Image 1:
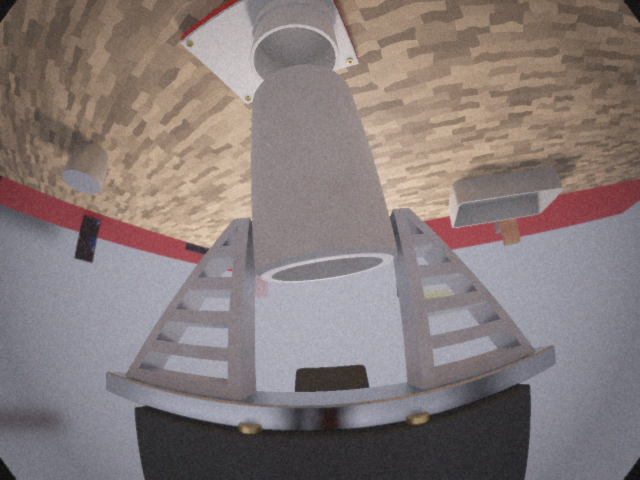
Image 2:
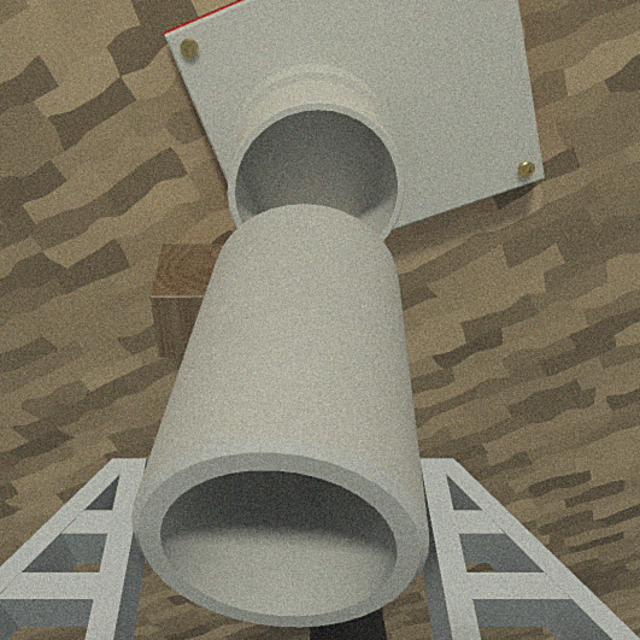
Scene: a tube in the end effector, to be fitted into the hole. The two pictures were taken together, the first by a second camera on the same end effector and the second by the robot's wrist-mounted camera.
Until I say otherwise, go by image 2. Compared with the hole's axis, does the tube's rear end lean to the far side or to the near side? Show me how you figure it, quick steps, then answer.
If it were straight, the tube would be seen about 28° from end-on
It's seen about 32° from end-on
Its rear end leans 32 - 28 = 4° to the far side, so its leading end points to the near side
Final answer: Far side
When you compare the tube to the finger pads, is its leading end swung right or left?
Right
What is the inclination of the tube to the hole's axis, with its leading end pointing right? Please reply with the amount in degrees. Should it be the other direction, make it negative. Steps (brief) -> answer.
Leading end at (305, 290)
50 mm back along its center line: (286, 469)
If it were straight, that would be at (315, 454)
The difference has a component of 31.0 px left
At about 6.83 px/mm, that's 31.0 / 6.83 = 4.5 mm
Its rear end leans asin(4.5 / 50) = 5° that way, so its leading end points right
Final answer: 5
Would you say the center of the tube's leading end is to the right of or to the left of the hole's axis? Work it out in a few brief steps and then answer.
Leading end at (305, 290), hole at (316, 194)
Gap along the axis ≈ 41.2 mm
Pushed straight in, it lands at (300, 216)
Its miss has a component of 17.6 px left
Scale that way ≈ 3.82 px/mm
Offset = 17.6 / 3.82 = 4.6 mm
Final answer: Left
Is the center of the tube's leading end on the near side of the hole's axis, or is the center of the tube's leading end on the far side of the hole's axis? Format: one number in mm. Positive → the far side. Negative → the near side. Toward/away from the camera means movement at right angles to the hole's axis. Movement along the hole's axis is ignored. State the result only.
5.7
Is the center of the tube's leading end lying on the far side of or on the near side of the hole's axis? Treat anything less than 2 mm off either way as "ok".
Far side
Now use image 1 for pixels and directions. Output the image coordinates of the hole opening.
(294, 61)
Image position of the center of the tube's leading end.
(302, 105)
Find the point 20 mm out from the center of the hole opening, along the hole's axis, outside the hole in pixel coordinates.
(294, 84)
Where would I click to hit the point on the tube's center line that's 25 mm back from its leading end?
(309, 153)
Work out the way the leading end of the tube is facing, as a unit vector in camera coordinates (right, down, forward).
[-0.14, -0.95, 0.28]
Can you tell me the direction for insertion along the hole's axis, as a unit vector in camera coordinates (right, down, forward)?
[-0.06, -0.97, 0.22]
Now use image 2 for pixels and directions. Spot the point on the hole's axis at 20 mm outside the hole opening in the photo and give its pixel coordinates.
(319, 224)
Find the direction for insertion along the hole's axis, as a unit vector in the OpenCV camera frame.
[0.00, -0.55, 0.84]
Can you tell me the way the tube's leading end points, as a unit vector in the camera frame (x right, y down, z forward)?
[0.08, -0.60, 0.80]
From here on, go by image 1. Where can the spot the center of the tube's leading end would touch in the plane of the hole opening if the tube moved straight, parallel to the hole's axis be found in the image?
(301, 51)
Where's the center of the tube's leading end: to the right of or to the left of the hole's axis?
Right
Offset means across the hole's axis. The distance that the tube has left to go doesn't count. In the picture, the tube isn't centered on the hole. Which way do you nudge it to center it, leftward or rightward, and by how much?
Leftward, 3.4 mm
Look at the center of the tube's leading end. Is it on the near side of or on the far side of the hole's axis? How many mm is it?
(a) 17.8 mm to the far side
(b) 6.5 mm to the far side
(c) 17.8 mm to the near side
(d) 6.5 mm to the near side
d
